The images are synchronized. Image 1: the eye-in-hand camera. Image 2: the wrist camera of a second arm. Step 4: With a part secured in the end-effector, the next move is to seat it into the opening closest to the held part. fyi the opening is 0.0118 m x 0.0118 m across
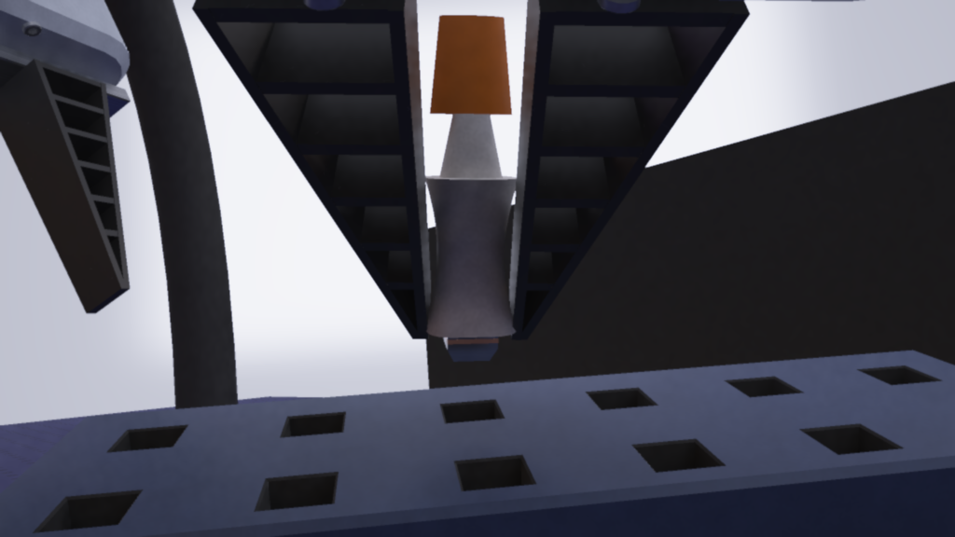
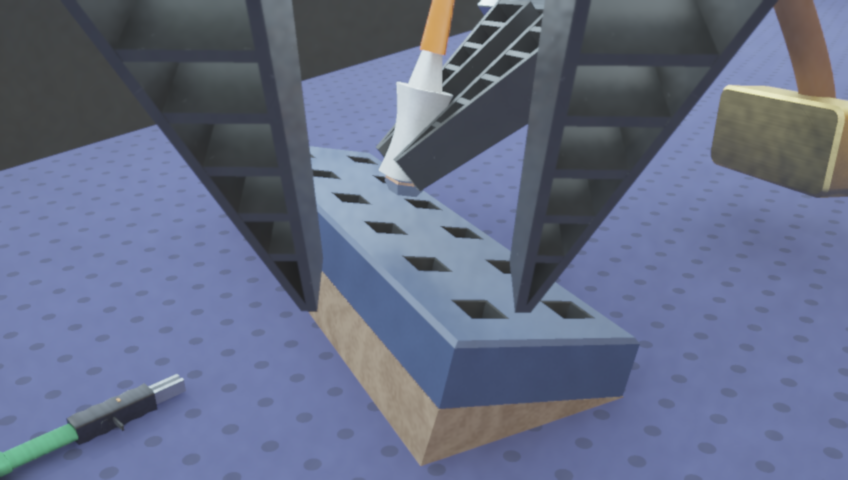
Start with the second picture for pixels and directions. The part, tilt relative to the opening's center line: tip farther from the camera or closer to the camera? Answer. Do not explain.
closer
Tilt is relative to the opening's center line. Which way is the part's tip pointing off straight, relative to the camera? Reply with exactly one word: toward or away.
toward
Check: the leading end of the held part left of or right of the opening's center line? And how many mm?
right, 3.2 mm
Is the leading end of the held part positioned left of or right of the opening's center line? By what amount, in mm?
right, 3.2 mm
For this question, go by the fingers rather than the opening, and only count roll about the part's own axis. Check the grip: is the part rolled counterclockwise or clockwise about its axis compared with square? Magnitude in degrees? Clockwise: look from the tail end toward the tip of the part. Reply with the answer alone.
counterclockwise, 7°
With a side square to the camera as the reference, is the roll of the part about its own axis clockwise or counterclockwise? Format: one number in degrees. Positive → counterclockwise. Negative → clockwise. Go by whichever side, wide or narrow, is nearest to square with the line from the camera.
28
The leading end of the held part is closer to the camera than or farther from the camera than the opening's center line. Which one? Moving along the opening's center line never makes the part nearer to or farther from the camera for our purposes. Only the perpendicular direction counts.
farther
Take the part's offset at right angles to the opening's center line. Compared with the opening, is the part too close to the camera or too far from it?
Too far
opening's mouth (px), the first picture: (471, 410)
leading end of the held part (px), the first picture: (469, 356)
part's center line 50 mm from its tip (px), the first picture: (471, 111)
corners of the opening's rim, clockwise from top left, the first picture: (441, 404), (494, 400), (502, 417), (446, 422)
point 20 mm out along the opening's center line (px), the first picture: (467, 320)
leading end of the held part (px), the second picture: (402, 193)
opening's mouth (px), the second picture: (385, 227)
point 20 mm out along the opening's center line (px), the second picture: (397, 173)
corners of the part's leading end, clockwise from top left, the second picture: (388, 189), (407, 191), (416, 197), (397, 195)
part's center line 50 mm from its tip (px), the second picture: (432, 50)
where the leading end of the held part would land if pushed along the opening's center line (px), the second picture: (394, 228)
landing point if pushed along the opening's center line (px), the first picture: (472, 416)
